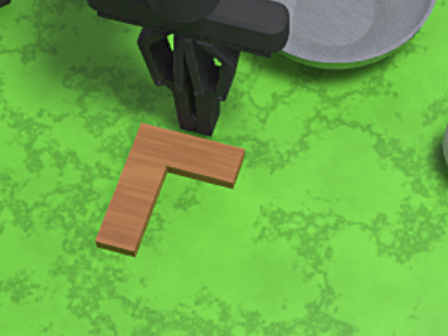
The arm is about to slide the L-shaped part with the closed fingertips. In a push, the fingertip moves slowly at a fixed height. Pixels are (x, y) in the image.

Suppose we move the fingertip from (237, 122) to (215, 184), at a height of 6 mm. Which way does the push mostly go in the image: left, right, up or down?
down

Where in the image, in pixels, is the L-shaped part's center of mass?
(161, 179)

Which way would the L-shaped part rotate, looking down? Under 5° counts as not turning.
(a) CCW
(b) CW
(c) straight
b
